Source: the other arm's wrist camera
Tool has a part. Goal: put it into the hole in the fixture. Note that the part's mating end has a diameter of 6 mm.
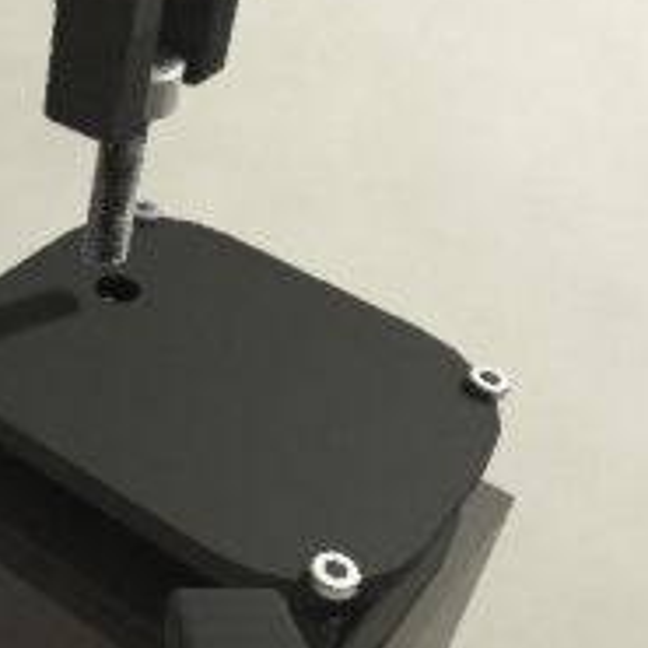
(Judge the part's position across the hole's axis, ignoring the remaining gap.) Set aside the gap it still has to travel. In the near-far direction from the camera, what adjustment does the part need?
Move it farther from the camera.

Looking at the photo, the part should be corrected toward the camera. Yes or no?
No
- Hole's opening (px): (117, 288)
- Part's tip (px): (103, 255)
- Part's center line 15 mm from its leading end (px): (120, 157)
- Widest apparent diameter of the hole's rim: 47 px
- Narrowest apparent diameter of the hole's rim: 28 px
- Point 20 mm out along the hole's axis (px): (139, 162)
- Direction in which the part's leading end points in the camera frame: [-0.09, 0.79, 0.60]
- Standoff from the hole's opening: 5.9 mm
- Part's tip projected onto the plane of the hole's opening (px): (98, 290)
